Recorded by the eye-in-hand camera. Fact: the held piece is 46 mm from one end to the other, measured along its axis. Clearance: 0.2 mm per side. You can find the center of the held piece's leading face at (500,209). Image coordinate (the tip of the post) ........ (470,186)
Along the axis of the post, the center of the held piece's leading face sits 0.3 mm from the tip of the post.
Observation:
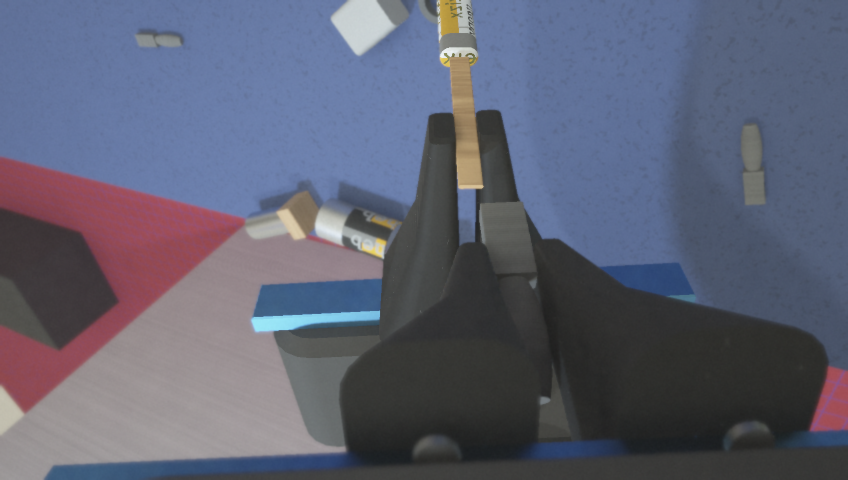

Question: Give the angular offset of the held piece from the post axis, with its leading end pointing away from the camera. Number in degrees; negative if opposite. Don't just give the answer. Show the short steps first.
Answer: Leading end at (500,209)
30 mm back along its center line: (519,321)
If it were straight, that would be at (515,324)
The difference has a component of 2.7 px towards the camera
At about 2.78 px/mm, that's 2.7 / 2.78 = 1.0 mm
Its rear end leans asin(1.0 / 30) = 2° that way, so its leading end points away from the camera
Answer: +2
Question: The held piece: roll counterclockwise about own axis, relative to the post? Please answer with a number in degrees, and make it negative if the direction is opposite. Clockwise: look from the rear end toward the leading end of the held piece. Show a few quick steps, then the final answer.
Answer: Across its leading end, its midline runs from (479,210) to (522,208)
Matched to the post, that would run from (479,210) to (522,209)
So it's rolled about 2° counterclockwise
Answer: +2
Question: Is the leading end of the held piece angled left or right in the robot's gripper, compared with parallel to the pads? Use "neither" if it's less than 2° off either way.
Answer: neither
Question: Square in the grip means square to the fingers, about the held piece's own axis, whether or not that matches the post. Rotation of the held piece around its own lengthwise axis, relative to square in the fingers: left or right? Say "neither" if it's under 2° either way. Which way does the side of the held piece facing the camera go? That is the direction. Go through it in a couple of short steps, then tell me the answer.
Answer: Across its leading end, its midline runs from (479,210) to (522,208)
Square in the fingers, that would run from (479,210) to (522,208)
So it's rolled about 0°
Answer: neither
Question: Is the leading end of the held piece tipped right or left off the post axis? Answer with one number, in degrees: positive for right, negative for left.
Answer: -1
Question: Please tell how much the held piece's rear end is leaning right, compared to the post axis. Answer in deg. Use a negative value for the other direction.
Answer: +1
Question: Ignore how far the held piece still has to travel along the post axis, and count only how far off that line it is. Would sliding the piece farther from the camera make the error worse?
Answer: Yes
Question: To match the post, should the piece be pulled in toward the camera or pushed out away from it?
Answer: Pulled in
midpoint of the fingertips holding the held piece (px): (509,270)
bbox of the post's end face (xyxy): [458, 184, 483, 188]
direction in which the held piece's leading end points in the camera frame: [-0.03, -0.74, 0.67]
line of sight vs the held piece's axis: 46°
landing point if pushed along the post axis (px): (500,208)
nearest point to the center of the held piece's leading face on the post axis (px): (470,187)
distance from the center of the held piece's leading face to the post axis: 10.0 mm
